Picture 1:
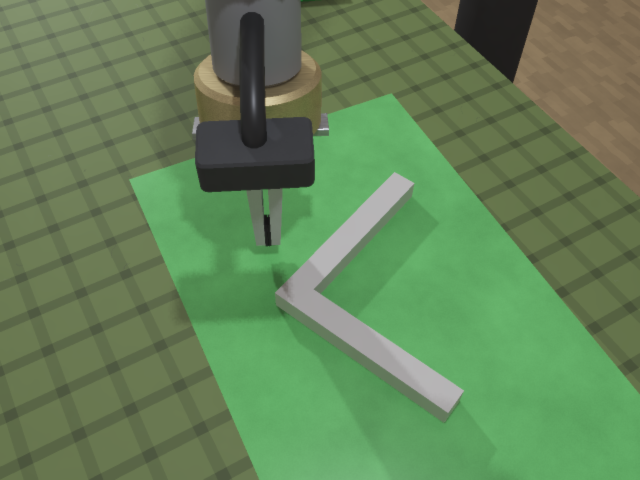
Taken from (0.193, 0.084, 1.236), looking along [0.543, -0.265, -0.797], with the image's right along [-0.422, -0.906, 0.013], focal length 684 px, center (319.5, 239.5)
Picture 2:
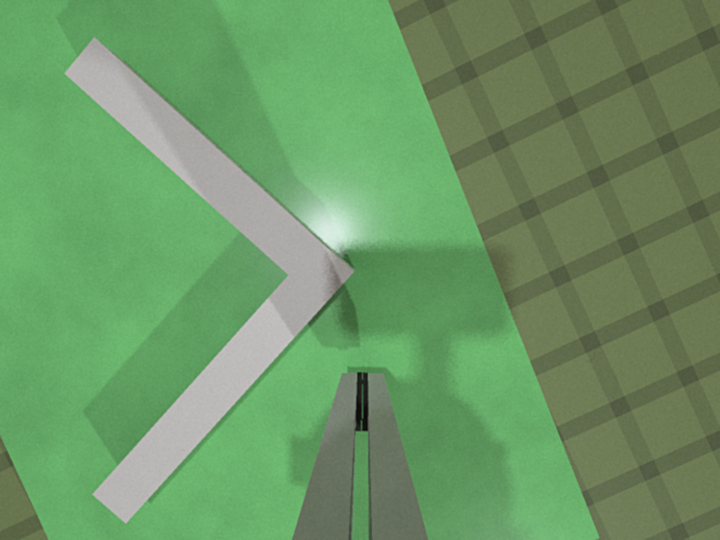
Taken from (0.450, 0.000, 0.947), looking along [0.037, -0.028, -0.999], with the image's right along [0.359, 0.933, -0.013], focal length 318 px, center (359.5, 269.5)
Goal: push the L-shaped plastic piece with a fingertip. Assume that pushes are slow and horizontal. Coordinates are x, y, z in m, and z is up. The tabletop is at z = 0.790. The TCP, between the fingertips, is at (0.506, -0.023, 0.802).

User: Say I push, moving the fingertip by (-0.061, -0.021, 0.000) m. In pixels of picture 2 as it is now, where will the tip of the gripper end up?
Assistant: (271, 278)

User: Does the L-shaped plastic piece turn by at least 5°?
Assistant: Yes

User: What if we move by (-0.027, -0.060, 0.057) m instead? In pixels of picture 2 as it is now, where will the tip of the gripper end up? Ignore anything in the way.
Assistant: (133, 452)

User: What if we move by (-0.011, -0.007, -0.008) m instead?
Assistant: (340, 361)
